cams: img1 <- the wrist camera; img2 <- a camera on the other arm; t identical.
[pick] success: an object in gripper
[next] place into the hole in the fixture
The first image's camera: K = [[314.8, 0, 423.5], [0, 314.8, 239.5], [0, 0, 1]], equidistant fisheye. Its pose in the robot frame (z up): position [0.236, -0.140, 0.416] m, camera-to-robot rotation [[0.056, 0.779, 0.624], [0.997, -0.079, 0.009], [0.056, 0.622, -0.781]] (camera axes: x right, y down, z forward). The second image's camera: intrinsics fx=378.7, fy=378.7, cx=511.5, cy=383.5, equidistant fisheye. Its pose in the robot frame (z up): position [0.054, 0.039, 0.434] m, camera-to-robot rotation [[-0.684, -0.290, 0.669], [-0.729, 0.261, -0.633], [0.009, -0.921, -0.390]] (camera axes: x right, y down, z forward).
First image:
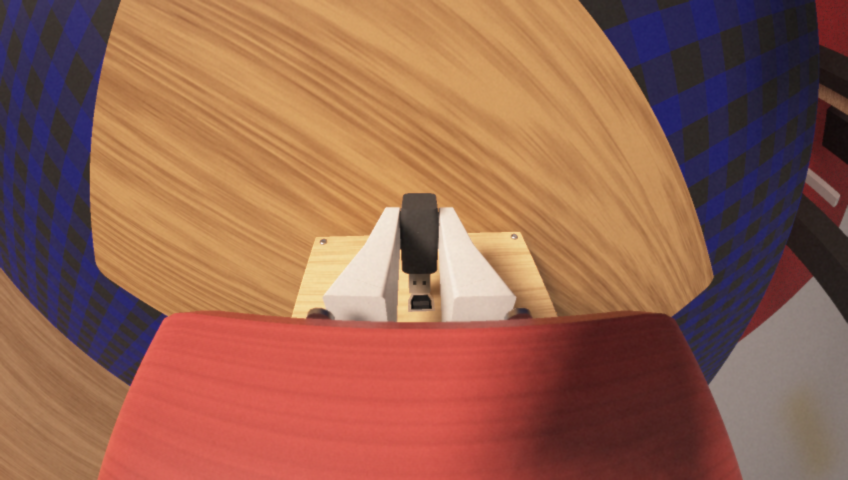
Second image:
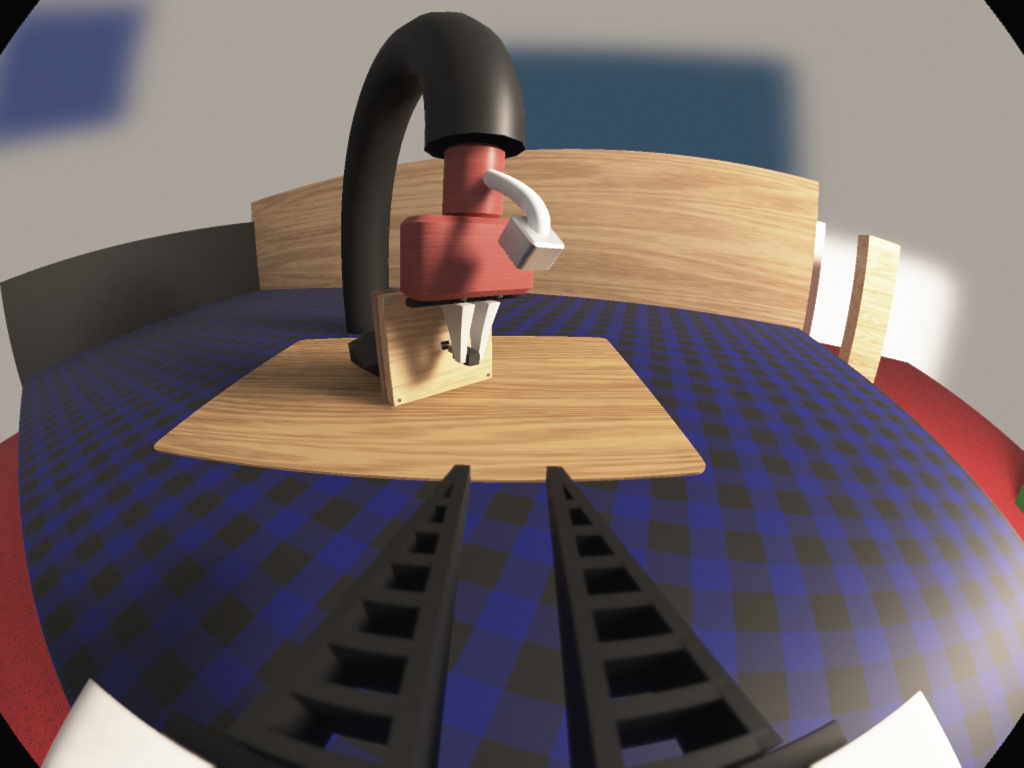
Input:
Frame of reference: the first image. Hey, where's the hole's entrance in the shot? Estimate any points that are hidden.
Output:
[421, 301]
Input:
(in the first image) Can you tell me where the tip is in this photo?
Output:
[419, 286]
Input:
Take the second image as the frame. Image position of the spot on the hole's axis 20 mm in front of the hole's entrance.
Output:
[456, 350]
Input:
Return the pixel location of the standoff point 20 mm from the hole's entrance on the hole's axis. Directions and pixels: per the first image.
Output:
[421, 266]
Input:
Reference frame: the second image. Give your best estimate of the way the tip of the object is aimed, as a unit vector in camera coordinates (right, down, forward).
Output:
[-0.63, -0.34, 0.69]
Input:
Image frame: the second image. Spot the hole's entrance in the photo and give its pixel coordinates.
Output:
[445, 345]
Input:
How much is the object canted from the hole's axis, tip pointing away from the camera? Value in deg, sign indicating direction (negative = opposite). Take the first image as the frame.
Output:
-2.2
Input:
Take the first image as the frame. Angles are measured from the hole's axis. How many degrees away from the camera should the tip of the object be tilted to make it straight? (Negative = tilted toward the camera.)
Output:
2.2°
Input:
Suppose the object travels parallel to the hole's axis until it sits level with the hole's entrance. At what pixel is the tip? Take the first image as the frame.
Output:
[419, 302]
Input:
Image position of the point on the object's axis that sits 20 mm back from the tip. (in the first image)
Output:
[419, 245]
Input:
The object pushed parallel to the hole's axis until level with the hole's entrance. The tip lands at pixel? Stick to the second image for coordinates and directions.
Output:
[445, 345]
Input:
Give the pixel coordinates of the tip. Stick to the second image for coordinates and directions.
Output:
[451, 347]
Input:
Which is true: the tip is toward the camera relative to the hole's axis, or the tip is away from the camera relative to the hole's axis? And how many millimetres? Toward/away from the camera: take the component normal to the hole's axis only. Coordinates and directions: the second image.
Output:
0.4 mm away
